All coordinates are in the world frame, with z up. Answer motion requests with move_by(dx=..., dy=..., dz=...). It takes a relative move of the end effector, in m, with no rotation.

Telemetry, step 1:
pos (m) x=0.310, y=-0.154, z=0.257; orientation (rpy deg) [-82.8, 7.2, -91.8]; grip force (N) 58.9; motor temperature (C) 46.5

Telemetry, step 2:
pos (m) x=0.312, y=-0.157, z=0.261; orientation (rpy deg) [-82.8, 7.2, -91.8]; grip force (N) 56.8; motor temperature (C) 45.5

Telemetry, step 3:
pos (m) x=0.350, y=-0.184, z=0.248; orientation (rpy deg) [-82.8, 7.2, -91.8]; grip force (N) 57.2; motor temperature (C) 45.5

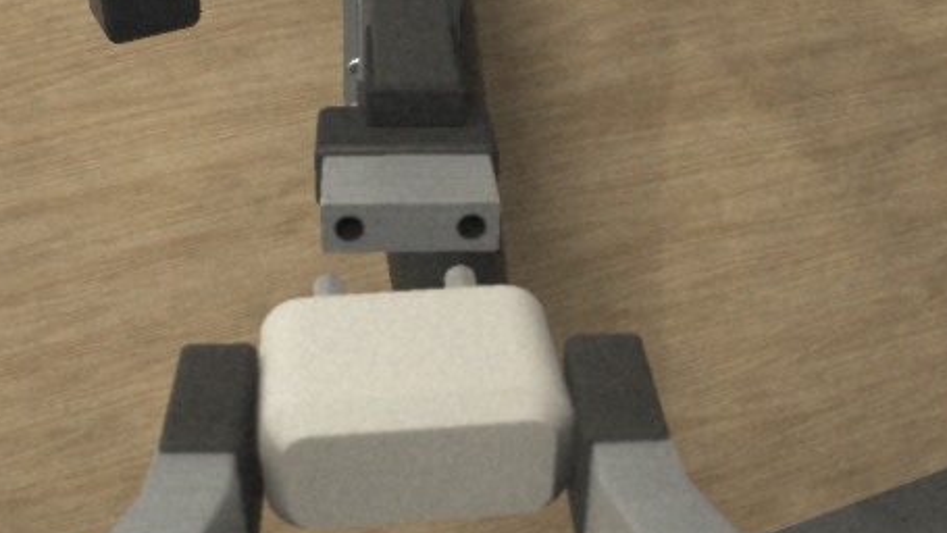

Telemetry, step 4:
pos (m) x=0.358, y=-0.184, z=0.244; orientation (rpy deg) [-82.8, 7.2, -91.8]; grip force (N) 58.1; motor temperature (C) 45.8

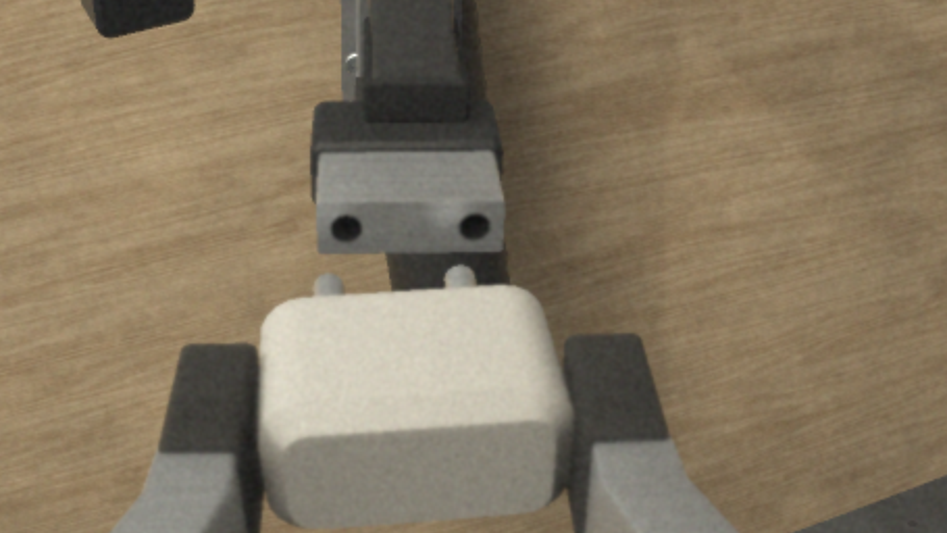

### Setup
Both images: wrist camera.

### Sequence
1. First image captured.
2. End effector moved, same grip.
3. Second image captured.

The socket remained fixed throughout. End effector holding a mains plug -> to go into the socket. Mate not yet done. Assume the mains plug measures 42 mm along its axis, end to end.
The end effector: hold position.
move_by(dx=0.000, dy=0.000, dz=0.000)
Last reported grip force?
58.1 N
